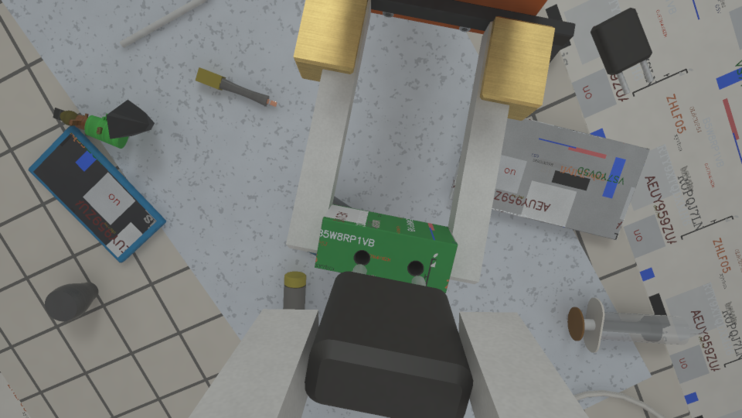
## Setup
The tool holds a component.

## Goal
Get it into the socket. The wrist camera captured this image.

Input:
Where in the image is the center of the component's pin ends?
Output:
(389, 275)
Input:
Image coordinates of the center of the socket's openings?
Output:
(388, 263)
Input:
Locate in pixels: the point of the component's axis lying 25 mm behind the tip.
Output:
(388, 311)
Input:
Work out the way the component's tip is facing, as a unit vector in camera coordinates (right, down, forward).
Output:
[0.05, -0.22, 0.97]
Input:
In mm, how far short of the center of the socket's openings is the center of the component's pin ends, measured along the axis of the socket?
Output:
11.6 mm
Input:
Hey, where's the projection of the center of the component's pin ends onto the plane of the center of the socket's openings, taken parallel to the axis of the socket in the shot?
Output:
(389, 263)
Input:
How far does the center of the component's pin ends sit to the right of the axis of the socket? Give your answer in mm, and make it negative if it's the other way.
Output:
+0.1
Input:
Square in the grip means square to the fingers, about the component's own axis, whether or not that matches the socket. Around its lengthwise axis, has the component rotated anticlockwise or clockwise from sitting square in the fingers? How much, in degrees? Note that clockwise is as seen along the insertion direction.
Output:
11° clockwise
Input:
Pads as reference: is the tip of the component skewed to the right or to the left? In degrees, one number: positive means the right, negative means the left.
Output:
0
